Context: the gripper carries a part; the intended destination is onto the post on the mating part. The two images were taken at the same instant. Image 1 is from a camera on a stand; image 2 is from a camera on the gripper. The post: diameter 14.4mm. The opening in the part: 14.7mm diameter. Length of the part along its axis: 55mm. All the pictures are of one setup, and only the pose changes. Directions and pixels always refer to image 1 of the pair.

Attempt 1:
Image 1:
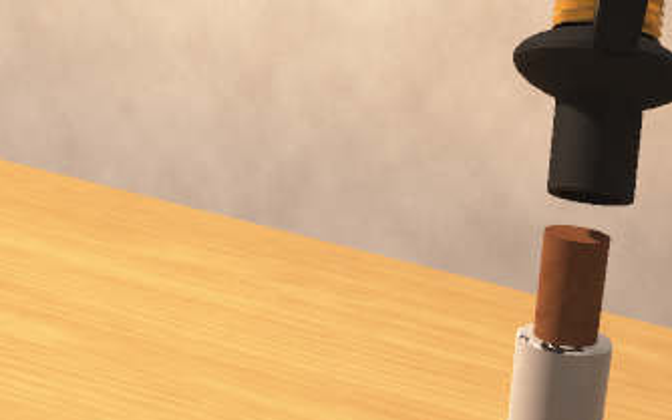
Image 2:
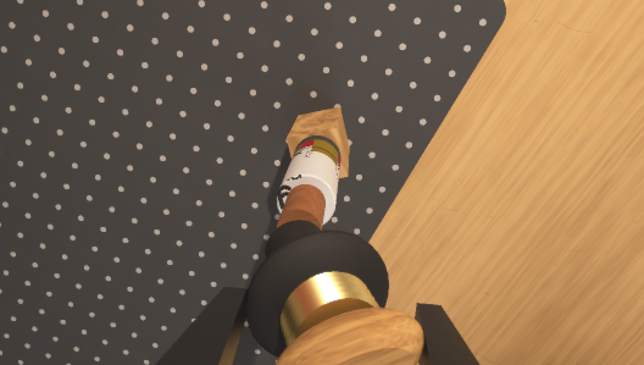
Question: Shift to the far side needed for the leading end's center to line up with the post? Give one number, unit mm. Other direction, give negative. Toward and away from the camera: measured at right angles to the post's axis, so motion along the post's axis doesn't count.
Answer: -0.1
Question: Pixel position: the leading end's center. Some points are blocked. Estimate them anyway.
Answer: (590, 197)
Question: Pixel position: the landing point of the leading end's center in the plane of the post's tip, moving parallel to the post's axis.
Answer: (585, 235)

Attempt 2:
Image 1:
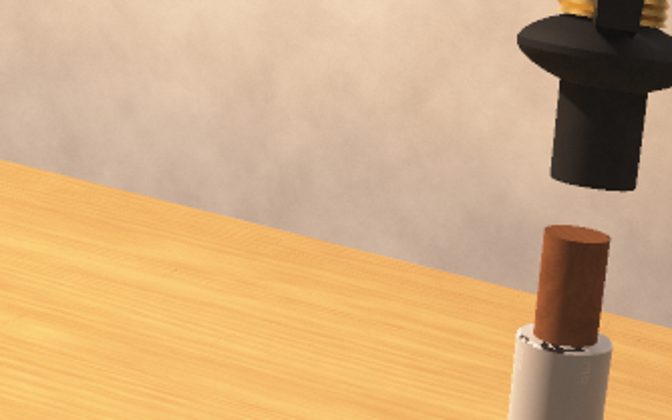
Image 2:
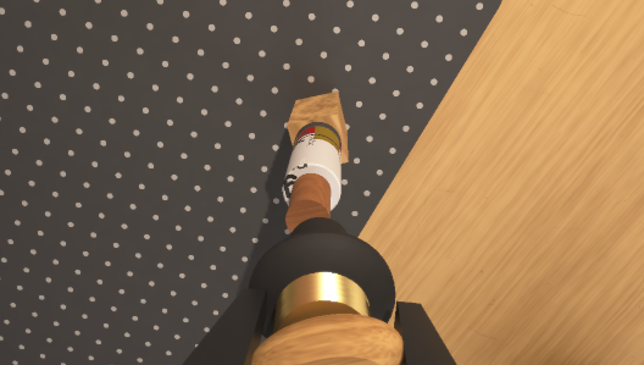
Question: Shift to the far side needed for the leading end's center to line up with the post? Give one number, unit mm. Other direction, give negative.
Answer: -4.6
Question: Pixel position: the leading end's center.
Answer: (593, 182)
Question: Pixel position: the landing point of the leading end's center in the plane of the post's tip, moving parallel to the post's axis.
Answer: (587, 230)

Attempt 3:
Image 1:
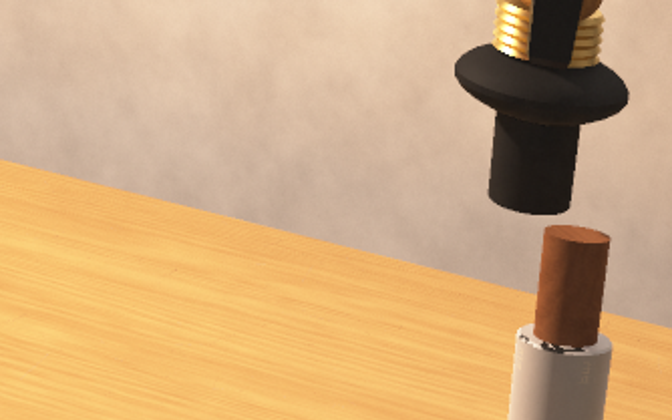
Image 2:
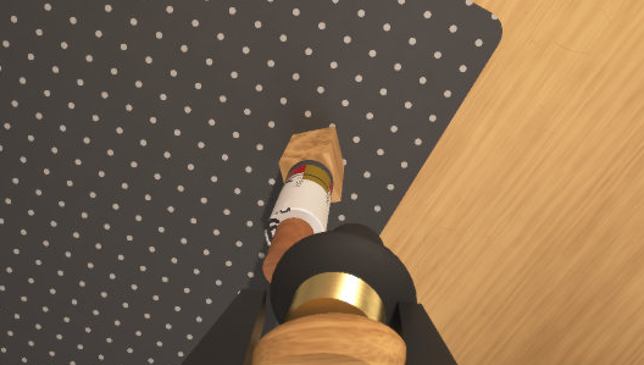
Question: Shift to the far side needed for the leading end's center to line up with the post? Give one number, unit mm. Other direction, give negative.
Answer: -20.2
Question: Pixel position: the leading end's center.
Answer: (529, 200)
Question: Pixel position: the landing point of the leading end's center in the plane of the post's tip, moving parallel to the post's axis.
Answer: (528, 205)

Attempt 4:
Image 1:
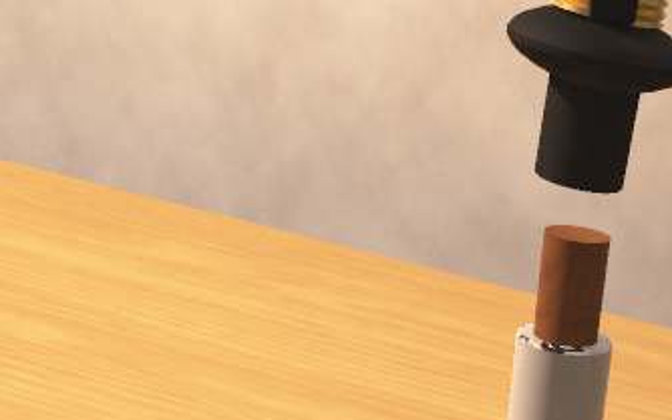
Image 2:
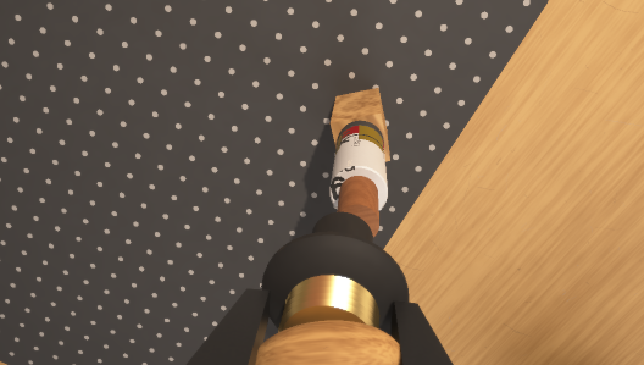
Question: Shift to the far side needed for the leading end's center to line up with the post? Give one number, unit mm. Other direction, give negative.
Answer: 4.6
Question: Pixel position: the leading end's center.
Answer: (578, 180)
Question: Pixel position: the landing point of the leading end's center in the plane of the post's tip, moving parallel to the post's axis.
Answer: (571, 238)

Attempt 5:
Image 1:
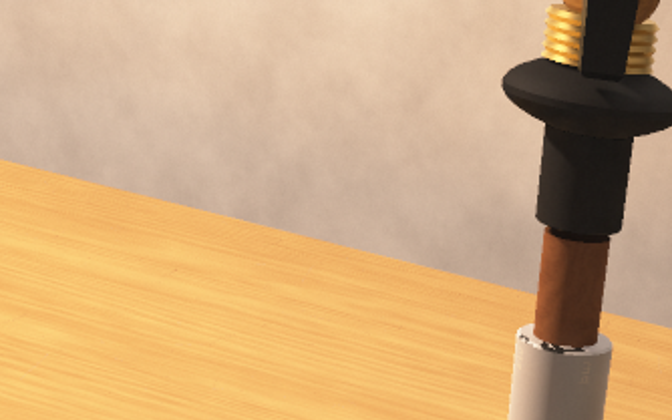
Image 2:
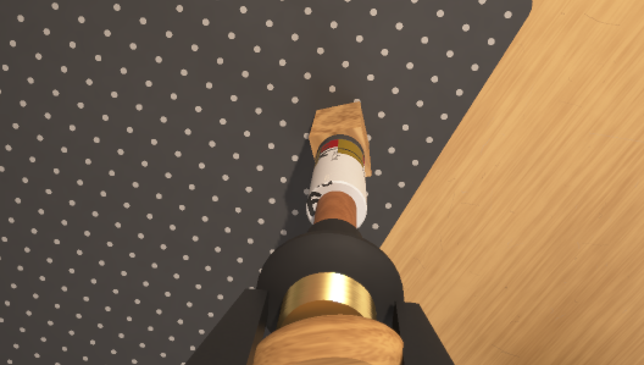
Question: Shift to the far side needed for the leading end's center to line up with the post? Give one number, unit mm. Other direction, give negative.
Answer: 0.0
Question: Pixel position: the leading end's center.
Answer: (578, 223)
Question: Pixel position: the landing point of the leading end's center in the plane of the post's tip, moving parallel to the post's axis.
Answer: (577, 233)

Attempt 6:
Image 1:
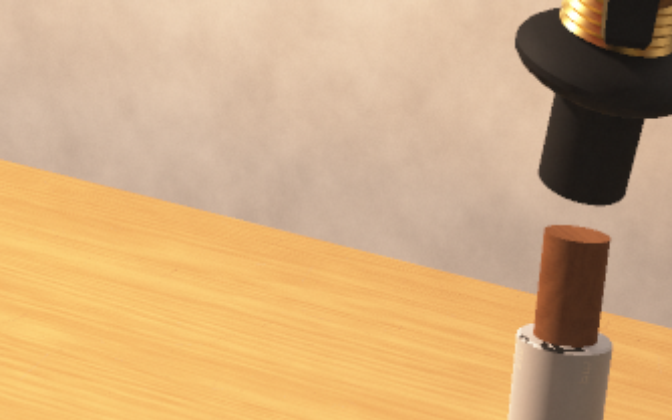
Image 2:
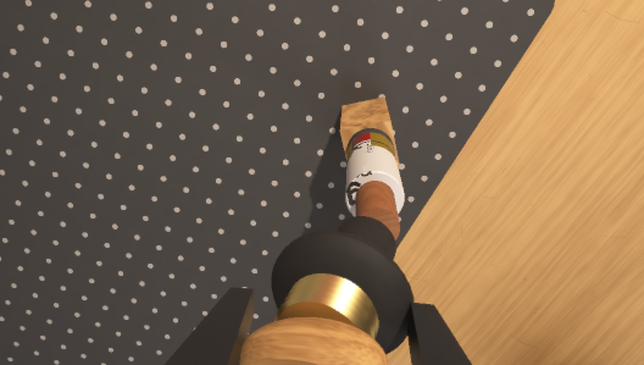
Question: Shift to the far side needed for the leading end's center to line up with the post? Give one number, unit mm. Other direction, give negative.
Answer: 4.2
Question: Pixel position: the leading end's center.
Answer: (581, 183)
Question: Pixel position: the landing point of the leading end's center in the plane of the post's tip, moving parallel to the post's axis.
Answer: (575, 238)
